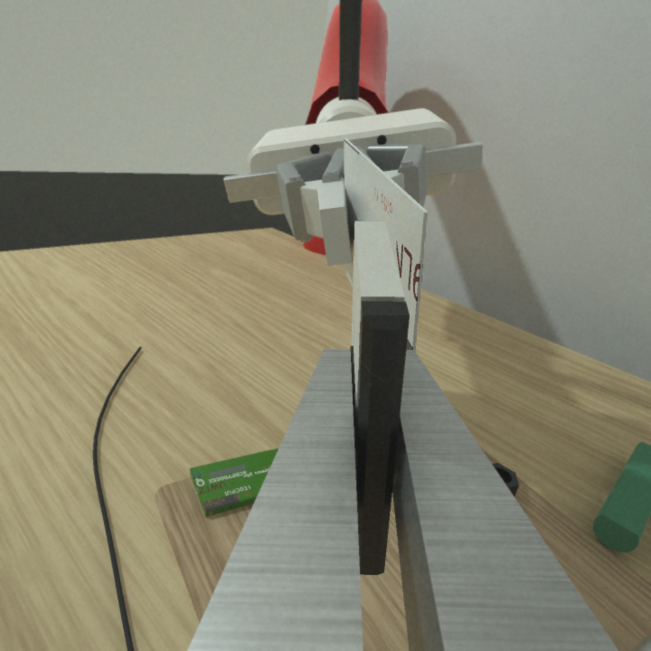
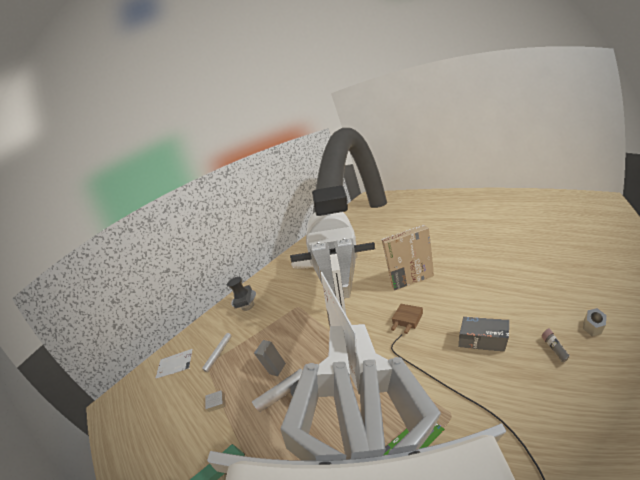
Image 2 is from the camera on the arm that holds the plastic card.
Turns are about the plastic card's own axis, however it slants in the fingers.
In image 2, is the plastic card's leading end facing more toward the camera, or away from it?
Away
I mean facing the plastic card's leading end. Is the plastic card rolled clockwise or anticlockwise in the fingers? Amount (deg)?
Clockwise, 6°
